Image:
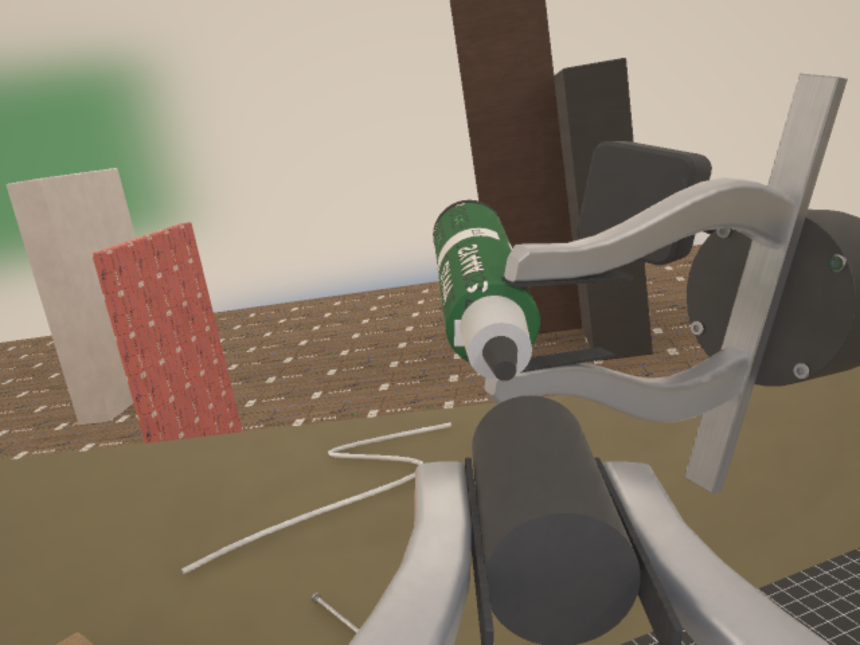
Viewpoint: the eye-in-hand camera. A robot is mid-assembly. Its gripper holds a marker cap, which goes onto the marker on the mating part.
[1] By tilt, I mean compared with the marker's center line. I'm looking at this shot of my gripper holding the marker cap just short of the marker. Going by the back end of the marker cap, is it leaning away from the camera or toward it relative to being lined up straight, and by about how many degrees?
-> Toward the camera, 7.8°
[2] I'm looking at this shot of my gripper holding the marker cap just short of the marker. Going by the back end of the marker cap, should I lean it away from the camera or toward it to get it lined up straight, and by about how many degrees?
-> Away from the camera, 7.8°
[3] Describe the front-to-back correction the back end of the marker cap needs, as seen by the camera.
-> Leaning away from the camera
